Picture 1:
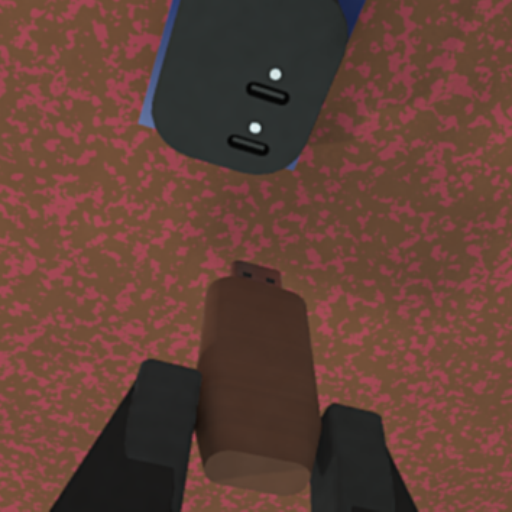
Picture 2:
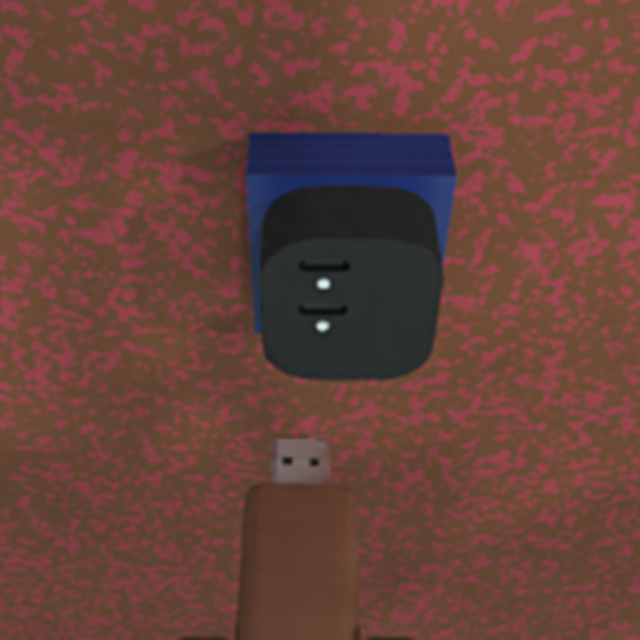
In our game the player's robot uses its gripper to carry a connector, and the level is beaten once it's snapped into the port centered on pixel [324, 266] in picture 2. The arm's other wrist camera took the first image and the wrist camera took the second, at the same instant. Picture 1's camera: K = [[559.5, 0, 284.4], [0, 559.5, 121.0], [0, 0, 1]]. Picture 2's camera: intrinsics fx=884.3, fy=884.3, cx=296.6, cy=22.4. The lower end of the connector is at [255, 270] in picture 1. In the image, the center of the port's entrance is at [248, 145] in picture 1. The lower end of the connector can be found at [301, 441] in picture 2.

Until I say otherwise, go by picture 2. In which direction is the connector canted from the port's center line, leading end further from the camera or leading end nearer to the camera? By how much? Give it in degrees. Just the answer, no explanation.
nearer, 4 deg
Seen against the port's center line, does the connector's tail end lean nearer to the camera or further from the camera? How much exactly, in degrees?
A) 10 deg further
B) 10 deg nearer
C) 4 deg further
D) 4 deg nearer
C
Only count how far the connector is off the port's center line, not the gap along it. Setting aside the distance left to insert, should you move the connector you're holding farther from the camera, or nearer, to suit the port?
Farther
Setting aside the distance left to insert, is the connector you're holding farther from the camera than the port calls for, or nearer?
Nearer
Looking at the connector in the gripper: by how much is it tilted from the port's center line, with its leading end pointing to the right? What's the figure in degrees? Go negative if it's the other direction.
1
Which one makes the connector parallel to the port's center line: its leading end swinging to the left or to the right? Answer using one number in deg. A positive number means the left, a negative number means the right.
1
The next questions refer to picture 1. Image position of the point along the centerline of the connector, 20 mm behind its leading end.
[256, 373]
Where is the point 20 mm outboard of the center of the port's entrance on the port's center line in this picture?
[243, 200]
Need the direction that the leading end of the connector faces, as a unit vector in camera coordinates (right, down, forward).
[-0.05, -0.38, 0.92]
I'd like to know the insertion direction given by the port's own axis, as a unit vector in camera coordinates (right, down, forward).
[-0.02, -0.44, 0.90]
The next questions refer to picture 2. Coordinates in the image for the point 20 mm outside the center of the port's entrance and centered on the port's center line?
[326, 372]
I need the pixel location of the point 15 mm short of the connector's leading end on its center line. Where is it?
[299, 560]
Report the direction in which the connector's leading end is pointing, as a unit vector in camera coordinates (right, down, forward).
[0.02, -0.64, 0.77]
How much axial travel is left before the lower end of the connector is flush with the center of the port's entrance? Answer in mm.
32.6 mm
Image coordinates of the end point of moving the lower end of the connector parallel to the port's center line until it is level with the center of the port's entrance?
[301, 253]
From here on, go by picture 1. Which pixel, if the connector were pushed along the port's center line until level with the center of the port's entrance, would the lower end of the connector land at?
[260, 164]
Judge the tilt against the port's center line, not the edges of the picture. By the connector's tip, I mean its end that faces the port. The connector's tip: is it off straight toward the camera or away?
Away, by 3°.
